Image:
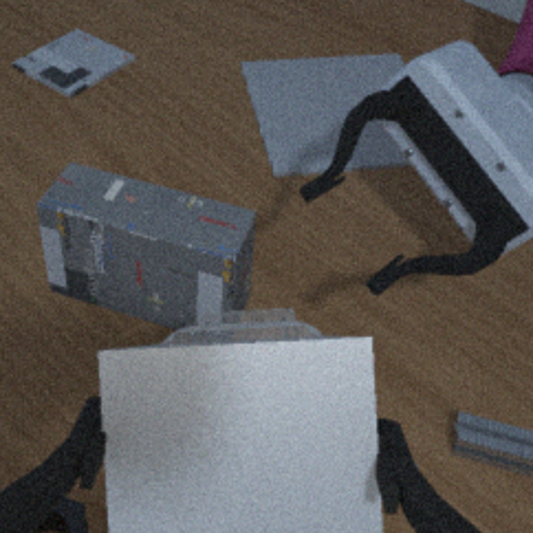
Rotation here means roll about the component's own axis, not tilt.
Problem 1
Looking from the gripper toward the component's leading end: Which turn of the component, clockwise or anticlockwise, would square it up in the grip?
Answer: clockwise
